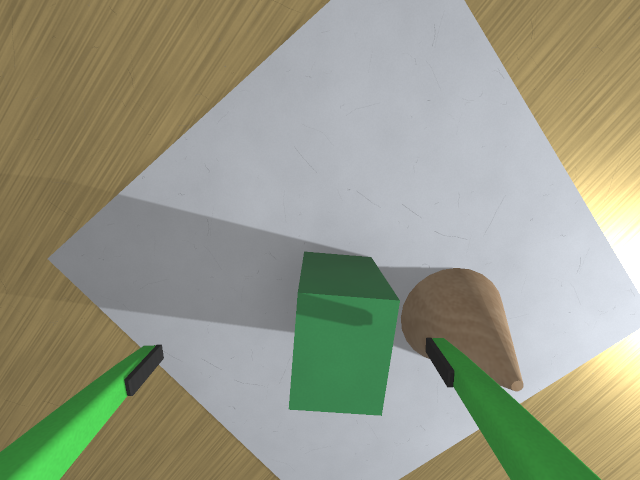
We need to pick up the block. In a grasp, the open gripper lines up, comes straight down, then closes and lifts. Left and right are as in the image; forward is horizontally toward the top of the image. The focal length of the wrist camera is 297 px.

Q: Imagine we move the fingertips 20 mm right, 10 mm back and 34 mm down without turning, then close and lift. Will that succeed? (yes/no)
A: yes
